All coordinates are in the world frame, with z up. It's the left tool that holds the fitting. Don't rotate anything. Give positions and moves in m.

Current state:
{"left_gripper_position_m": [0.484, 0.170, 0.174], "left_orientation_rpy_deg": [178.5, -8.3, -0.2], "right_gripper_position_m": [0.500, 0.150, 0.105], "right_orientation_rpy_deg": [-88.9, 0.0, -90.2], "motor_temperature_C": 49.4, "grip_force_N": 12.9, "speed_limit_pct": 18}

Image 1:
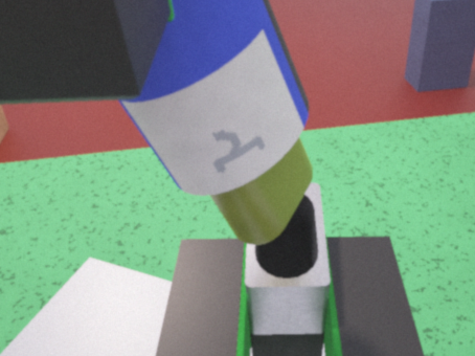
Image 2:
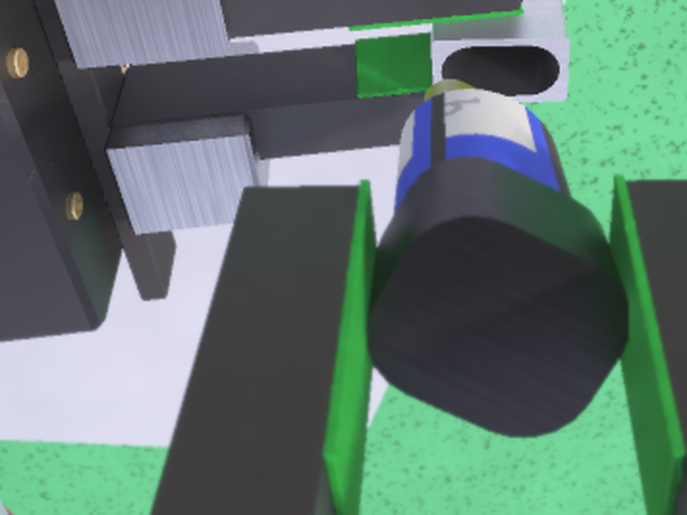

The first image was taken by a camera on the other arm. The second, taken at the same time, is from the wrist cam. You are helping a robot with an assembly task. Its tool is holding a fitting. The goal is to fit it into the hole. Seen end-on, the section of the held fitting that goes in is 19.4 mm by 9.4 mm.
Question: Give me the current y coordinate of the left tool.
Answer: 0.170
